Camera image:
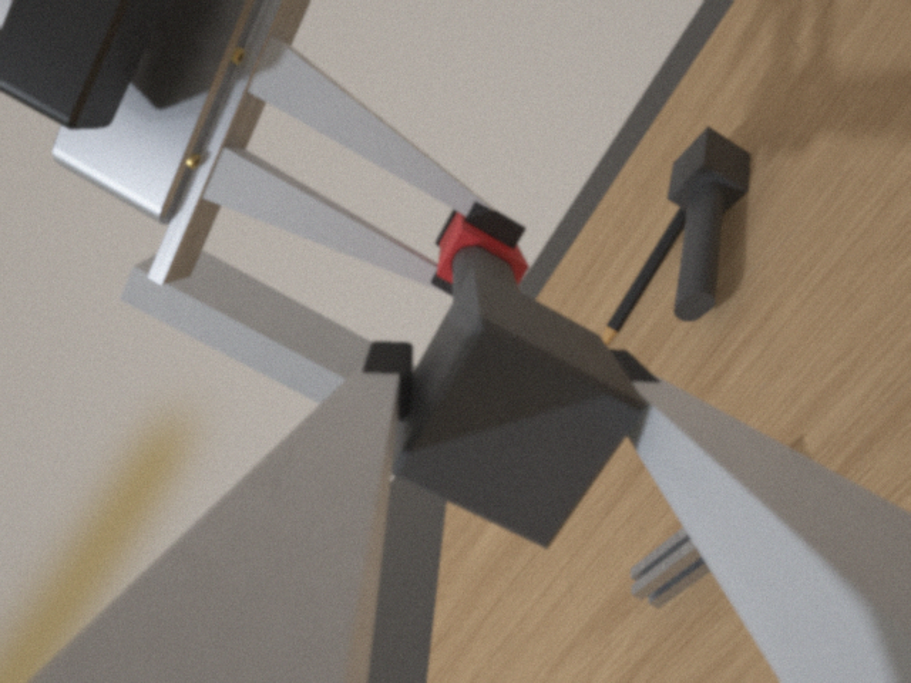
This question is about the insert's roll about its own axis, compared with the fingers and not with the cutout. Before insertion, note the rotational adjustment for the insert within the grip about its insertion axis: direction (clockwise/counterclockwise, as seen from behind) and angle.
Counterclockwise, 26°
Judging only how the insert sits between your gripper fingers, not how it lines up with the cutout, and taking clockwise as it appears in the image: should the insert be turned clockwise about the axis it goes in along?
No
